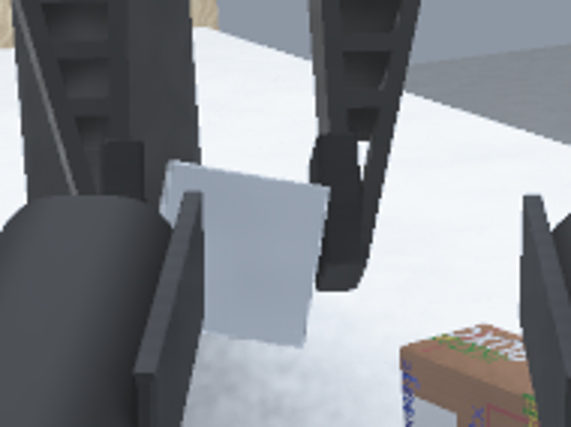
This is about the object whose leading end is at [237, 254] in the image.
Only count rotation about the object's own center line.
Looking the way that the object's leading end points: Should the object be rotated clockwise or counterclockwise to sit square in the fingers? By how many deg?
clockwise, 12 degrees
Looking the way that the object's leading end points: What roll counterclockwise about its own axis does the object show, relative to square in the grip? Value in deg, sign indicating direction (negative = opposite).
12
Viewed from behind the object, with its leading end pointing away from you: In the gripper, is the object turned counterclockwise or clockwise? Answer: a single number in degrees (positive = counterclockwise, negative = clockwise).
12
